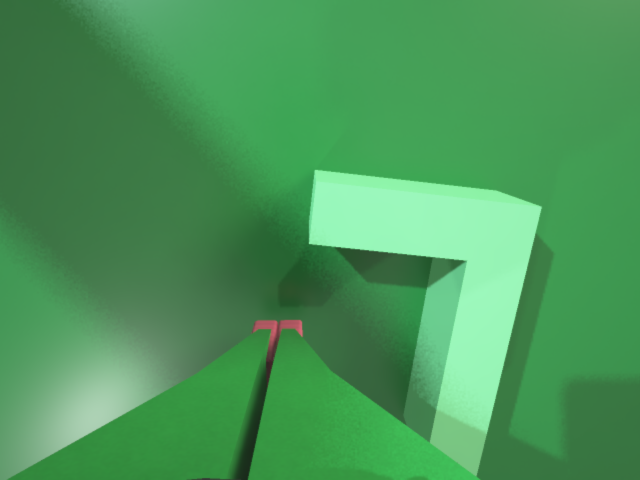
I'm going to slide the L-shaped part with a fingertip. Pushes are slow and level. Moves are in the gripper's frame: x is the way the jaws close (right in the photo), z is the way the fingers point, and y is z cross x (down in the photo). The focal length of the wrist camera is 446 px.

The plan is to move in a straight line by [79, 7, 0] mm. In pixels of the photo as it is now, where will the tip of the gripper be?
[539, 349]

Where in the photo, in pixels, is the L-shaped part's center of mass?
[436, 291]

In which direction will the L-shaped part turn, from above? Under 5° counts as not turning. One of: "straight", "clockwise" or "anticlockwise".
anticlockwise

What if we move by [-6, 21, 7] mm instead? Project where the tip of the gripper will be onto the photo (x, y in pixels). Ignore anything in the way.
[262, 384]
